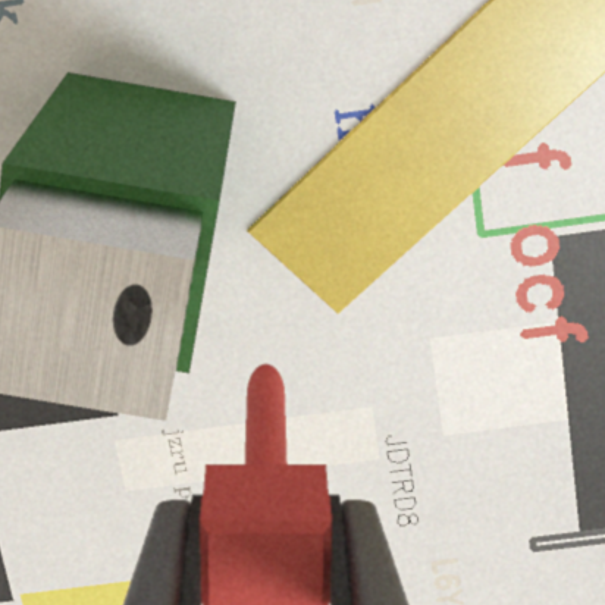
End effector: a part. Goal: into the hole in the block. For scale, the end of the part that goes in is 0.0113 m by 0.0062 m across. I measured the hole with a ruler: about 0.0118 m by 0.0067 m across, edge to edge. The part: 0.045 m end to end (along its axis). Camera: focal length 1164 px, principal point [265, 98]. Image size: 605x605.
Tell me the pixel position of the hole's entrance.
[132, 315]
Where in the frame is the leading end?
[265, 394]
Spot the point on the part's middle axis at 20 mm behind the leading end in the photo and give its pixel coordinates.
[265, 465]
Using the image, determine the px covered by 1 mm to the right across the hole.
5.9
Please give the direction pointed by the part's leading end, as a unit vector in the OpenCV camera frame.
[0.00, -0.27, 0.96]
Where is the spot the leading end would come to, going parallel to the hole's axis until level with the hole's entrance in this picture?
[267, 347]
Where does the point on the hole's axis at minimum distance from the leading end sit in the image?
[119, 359]
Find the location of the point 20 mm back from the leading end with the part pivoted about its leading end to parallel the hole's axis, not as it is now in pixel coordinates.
[262, 467]
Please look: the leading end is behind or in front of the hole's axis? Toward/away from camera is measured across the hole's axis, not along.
behind
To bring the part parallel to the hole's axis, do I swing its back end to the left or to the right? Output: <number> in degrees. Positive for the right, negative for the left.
-1
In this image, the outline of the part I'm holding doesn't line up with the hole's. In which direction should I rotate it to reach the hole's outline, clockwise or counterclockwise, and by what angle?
Clockwise, 10°.
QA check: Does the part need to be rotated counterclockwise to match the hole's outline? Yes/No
No
